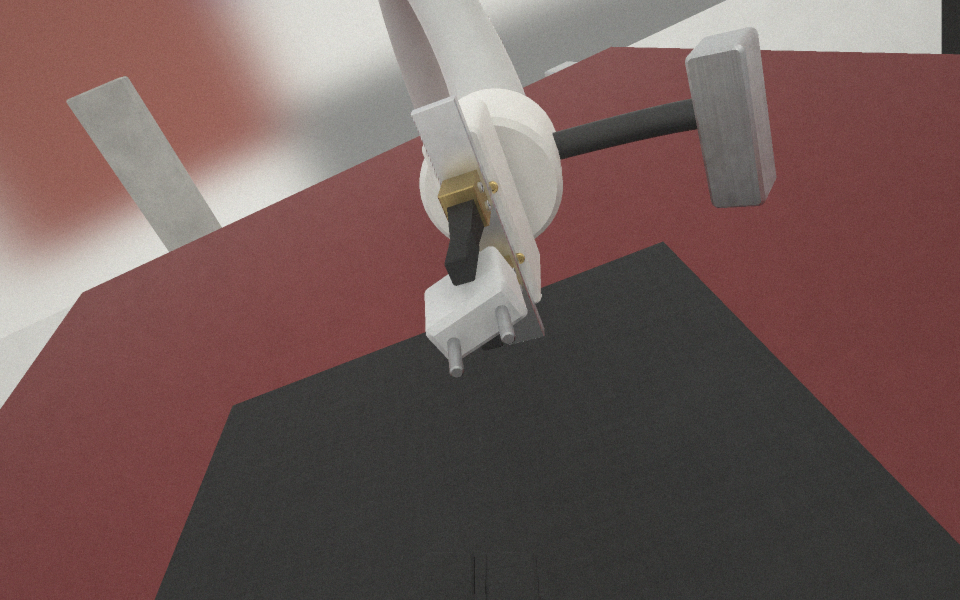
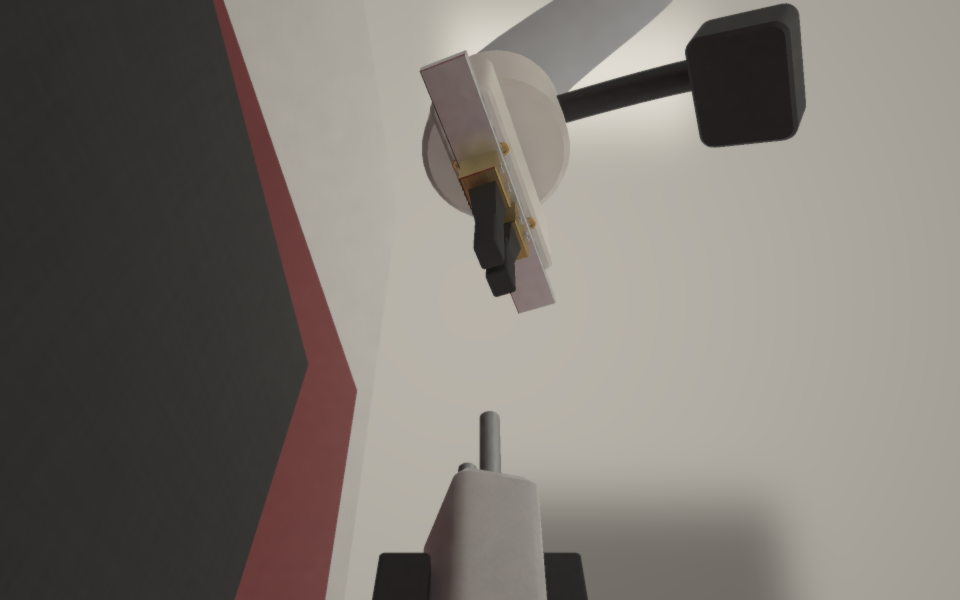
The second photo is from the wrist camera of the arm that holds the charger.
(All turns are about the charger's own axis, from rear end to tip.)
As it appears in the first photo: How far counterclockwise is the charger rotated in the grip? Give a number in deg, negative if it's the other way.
+15

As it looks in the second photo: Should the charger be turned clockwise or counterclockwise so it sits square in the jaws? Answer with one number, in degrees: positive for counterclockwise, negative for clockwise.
+15

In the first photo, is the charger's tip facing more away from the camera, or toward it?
toward

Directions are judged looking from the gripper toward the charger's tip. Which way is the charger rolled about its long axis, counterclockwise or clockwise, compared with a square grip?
clockwise

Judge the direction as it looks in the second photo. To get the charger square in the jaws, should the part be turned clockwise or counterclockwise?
counterclockwise
